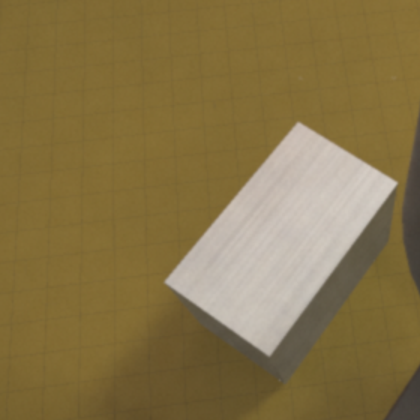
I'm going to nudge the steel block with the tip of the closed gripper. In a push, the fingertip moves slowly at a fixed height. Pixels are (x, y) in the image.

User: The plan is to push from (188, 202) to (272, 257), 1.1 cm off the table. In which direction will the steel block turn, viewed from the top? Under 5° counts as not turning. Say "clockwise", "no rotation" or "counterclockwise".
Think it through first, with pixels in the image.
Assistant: In the image, it goes mostly right.
The center of mass is at (291, 258). Projected to the push's height, it's at (294, 270).
The push's line passes through the center of mass.
Pushing right, through the center of mass, slides it with almost no turn.
Answer: no rotation
